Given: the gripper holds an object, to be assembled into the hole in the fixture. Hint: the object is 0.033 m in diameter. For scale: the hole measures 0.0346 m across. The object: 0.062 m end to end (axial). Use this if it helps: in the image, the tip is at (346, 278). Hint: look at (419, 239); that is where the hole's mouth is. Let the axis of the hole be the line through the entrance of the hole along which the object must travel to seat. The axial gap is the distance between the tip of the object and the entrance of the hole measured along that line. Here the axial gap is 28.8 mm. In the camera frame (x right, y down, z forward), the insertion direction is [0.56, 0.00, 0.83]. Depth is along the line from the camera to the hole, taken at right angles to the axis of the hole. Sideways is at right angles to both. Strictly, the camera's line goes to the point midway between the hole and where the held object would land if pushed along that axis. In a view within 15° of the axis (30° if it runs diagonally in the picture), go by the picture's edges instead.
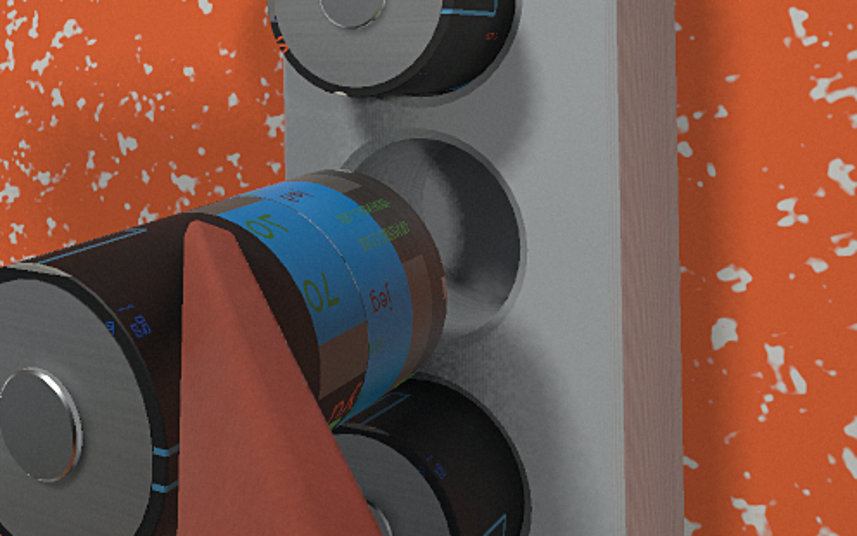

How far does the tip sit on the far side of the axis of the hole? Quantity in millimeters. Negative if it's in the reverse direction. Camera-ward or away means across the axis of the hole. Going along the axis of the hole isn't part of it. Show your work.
Tip at (346, 278), hole at (419, 239)
Gap along the axis ≈ 28.8 mm
Pushed straight in, it lands at (428, 248)
Its miss has a component of 5.2 px toward the camera
Scale that way ≈ 5.24 px/mm
Offset = 5.2 / 5.24 = 1.0 mm
Final answer: -1.0

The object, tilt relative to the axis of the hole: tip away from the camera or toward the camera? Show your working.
If it were straight, the object would be seen about 31° from end-on
It's seen about 35° from end-on
Its back end leans 35 - 31 = 4° away from the camera, so its tip points toward the camera
Final answer: Toward

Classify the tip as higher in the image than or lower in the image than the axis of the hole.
Lower

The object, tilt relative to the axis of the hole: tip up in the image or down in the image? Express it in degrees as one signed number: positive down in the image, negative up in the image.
-3
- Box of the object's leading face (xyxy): [257, 169, 447, 389]
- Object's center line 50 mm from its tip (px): (116, 387)
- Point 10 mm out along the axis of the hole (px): (393, 248)
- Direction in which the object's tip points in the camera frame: [0.59, -0.07, 0.81]
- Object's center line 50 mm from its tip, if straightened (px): (129, 359)
